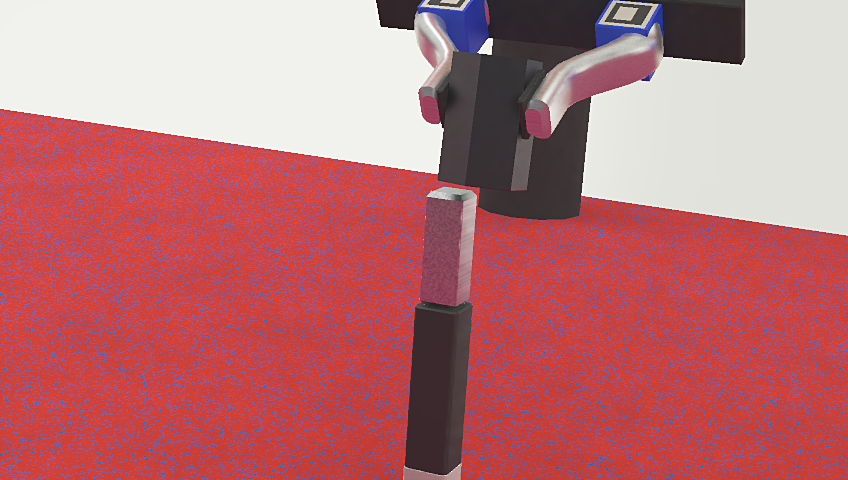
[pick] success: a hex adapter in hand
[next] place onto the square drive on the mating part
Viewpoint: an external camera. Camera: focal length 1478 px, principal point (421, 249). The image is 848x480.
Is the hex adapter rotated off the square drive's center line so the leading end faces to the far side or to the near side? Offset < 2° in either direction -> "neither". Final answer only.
Near side

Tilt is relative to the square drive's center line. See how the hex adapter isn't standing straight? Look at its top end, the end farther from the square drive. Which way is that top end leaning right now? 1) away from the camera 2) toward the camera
1

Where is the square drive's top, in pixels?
(452, 190)

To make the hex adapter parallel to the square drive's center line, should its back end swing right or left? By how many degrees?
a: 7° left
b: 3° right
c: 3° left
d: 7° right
c

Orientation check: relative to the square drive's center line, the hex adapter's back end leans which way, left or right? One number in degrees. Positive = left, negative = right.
-3

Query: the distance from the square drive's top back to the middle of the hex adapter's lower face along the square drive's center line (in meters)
0.0040 m

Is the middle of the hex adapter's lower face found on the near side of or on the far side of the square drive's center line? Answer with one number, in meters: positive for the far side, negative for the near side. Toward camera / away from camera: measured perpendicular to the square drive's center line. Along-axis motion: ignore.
-0.0092

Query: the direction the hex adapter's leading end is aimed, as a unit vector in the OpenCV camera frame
[-0.12, 0.99, 0.10]

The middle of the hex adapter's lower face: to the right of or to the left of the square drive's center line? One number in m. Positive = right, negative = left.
0.0092

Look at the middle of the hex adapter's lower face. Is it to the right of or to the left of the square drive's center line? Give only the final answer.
Right

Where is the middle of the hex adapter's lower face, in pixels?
(482, 185)

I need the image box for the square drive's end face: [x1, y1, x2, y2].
[430, 186, 473, 195]

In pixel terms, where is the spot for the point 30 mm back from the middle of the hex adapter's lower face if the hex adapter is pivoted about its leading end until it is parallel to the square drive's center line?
(489, 89)

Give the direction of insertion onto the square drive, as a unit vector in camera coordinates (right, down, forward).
[-0.06, 0.97, 0.23]

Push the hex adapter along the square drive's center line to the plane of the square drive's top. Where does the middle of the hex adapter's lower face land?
(481, 198)

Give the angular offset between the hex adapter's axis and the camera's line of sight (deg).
87°
